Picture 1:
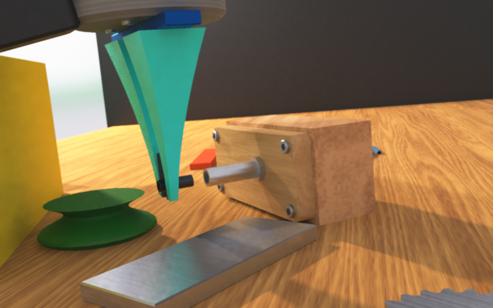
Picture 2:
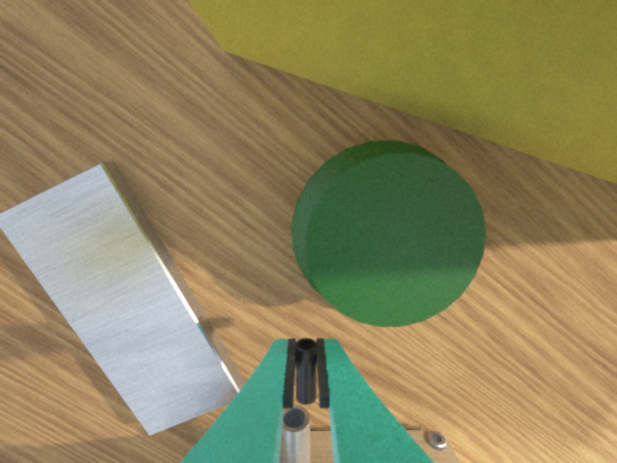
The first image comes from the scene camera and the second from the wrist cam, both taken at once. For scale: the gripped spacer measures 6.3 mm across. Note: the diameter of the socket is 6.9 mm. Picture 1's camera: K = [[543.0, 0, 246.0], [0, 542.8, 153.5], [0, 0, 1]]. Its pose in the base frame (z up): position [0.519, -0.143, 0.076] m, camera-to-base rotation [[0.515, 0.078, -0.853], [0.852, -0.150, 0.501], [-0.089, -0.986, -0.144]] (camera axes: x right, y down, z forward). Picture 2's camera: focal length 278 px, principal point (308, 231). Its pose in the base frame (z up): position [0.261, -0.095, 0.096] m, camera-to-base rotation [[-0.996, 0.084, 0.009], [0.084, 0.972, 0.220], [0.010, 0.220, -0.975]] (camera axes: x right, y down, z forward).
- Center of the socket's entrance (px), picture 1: (206, 177)
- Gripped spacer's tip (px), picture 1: (191, 180)
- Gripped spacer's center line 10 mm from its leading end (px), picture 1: (173, 183)
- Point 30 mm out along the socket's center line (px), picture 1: (149, 187)
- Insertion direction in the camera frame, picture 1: [0.89, -0.14, 0.43]
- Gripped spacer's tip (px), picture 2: (306, 396)
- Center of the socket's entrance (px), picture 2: (294, 417)
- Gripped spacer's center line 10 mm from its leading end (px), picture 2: (306, 367)
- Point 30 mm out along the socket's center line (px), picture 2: (292, 328)
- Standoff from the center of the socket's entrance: 7 mm
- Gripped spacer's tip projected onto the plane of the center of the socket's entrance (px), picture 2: (306, 415)
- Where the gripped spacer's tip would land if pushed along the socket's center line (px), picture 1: (203, 178)
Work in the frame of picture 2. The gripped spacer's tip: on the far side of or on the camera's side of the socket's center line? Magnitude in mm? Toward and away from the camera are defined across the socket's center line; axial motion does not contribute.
1 mm to the far side
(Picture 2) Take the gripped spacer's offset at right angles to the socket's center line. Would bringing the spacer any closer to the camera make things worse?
No
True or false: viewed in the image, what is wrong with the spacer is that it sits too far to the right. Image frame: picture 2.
True
